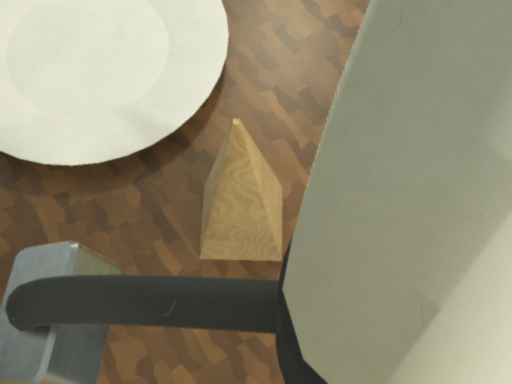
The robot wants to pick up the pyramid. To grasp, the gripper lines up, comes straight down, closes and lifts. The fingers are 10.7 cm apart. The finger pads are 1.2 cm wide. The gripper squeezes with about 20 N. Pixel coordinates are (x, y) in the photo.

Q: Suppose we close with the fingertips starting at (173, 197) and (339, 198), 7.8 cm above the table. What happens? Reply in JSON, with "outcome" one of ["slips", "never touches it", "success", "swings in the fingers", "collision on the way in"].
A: {"outcome": "collision on the way in"}
